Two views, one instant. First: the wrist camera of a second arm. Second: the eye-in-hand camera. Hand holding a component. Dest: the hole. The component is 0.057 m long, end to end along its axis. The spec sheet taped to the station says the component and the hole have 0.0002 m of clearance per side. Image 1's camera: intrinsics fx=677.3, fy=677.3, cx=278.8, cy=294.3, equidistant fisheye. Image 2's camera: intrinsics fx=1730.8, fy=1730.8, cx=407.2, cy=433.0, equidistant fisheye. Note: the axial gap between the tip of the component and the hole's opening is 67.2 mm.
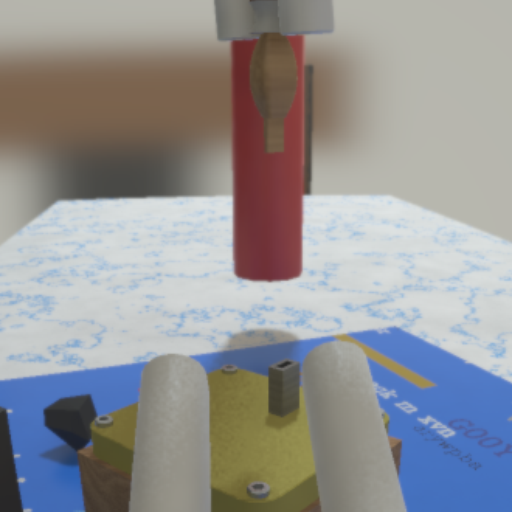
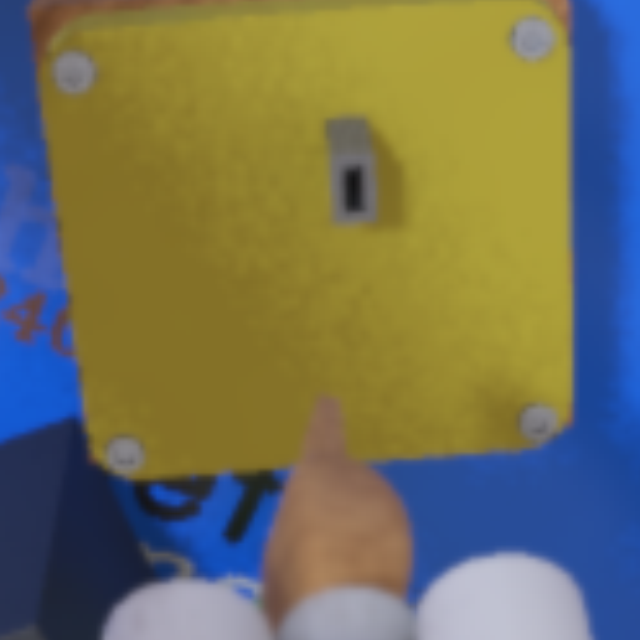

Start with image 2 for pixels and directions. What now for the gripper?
Tilt the component's back end 3 degrees toward the camera, pivoting on its tip. Roll it 20 degrees counterclockwise, as seen from its back end. Move the component 6.3 mm right and 2.2 mm away from the camera. Then slide it straight in.
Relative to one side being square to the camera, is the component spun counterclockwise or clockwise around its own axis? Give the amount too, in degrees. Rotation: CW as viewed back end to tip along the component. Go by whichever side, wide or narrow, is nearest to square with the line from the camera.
Can't tell exactly from this view: somewhere between 40 degrees clockwise and 11 degrees clockwise. I'd look again from closer, or from another side.
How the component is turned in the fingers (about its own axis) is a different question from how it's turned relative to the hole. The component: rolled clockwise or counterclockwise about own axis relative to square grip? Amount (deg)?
Can't tell exactly from this view: probably between 26 degrees clockwise and 3 degrees counterclockwise. I'd look again from closer, or from another side.
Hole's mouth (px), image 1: [284, 364]
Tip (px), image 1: [274, 152]
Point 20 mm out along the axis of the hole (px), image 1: [285, 304]
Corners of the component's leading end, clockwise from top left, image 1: [264, 152], [280, 151], [284, 151], [267, 152]
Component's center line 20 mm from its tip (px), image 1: [273, 87]
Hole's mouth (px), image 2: [353, 189]
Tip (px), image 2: [320, 420]
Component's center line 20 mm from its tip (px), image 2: [332, 539]
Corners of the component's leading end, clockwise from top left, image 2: [319, 392], [340, 397], [322, 447], [302, 443]
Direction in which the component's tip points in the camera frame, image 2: [-0.09, -0.53, 0.85]
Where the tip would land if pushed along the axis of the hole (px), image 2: [304, 179]
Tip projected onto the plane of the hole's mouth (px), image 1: [272, 358]
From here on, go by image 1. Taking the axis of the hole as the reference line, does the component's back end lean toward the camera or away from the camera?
Toward
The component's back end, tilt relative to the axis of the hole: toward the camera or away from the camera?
Toward
